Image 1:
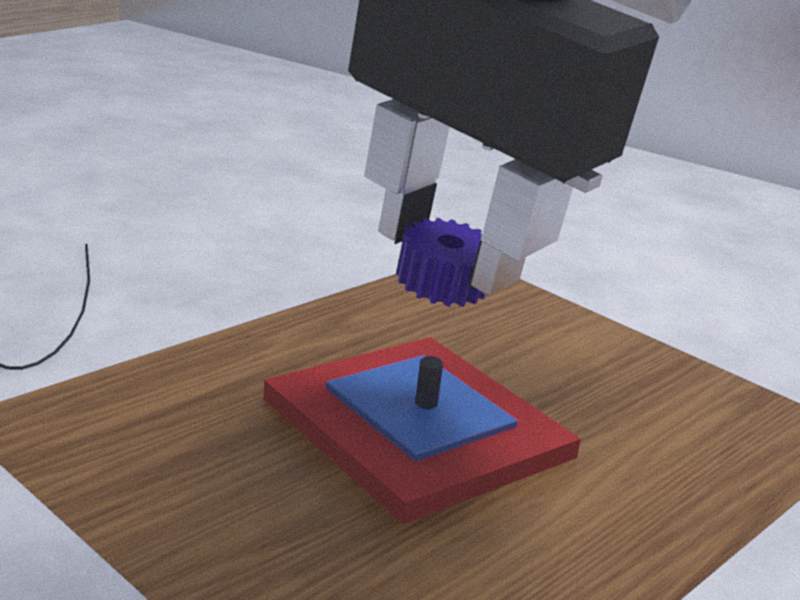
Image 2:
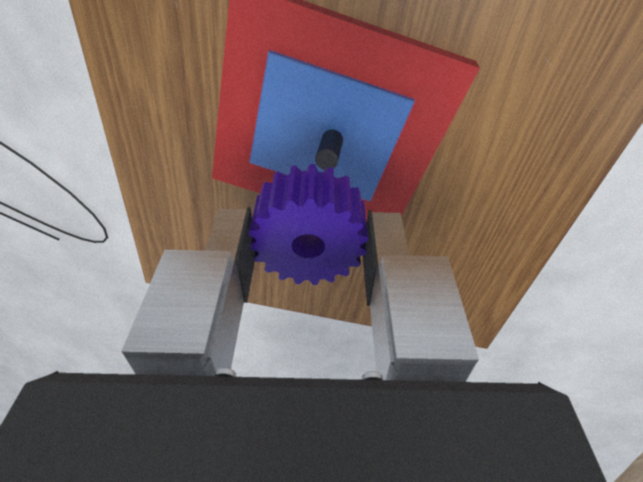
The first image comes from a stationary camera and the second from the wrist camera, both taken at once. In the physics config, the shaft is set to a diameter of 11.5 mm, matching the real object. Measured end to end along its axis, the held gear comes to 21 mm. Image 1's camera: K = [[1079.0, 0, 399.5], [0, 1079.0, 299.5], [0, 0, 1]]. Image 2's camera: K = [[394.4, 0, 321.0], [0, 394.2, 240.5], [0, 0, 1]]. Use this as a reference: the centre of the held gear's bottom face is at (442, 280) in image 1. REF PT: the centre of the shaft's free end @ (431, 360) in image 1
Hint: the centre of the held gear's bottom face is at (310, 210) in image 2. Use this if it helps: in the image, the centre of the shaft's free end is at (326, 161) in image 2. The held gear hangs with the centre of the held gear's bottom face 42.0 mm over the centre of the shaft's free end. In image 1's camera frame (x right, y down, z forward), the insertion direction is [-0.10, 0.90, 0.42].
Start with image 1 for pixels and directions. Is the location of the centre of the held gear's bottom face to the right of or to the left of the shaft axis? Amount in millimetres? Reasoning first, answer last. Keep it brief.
Leading end at (442, 280), shaft at (431, 360)
Gap along the axis ≈ 42.0 mm
Pushed straight on, it lands at (431, 359)
Its miss has a component of 0.1 px to the left
Scale that way ≈ 2.07 px/mm
Offset = 0.1 / 2.07 = 0.0 mm
Answer: 0.0 mm
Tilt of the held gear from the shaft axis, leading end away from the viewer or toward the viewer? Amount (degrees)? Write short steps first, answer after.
Leading end at (442, 280)
20 mm back along its center line: (450, 243)
If it were straight, that would be at (447, 241)
The difference has a component of 1.9 px toward the viewer
At about 0.8 px/mm, that's 1.9 / 0.8 = 2.4 mm
Its tail end leans asin(2.4 / 20) = 7° that way, so its leading end points away from the viewer
Answer: away, 7°
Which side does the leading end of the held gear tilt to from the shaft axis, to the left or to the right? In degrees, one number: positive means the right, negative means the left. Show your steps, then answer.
Leading end at (442, 280)
20 mm back along its center line: (450, 243)
If it were straight, that would be at (447, 241)
The difference has a component of 3.8 px to the right
At about 2.18 px/mm, that's 3.8 / 2.18 = 1.7 mm
Its tail end leans asin(1.7 / 20) = 5° that way, so its leading end points to the left
Answer: -5
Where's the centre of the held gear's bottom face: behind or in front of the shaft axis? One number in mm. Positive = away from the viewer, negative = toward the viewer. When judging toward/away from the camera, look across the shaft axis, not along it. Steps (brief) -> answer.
Image 1: leading end at (442, 280), shaft at (431, 360)
Image 2: leading end at (310, 210), shaft at (326, 161)
Let g be the gap along the axis, d the offset away from image 1's camera, and s the offset to the right in image 1
s ≈ -0.1 mm
In image 1 it looks 37.5 mm out along the axis: 0.88 g + 0.47 d = 37.5
In image 2 it looks 20.6 mm out along the axis: 0.5 g - 0.6 d - 0.63 s = 20.6
Solving: g = 42.1 mm, d = 0.9 mm
Answer: 0.9
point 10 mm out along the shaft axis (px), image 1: (434, 342)
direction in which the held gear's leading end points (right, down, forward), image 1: [-0.18, 0.83, 0.53]
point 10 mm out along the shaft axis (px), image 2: (323, 171)
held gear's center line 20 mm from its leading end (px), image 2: (308, 244)
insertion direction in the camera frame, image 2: [0.15, -0.64, 0.75]
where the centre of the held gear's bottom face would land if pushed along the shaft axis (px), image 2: (325, 159)
